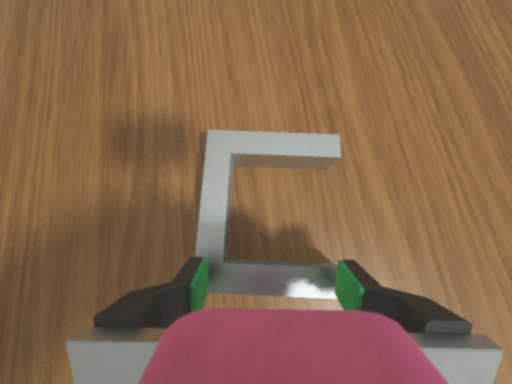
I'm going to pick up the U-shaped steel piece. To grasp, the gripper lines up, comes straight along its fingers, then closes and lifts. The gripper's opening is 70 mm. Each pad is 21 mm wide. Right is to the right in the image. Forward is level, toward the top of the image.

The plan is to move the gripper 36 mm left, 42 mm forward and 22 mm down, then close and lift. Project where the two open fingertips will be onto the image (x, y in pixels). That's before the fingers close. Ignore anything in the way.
(167, 204) and (267, 206)

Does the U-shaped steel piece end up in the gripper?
Yes

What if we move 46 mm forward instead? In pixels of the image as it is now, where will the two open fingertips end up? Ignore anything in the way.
(212, 192) and (328, 195)
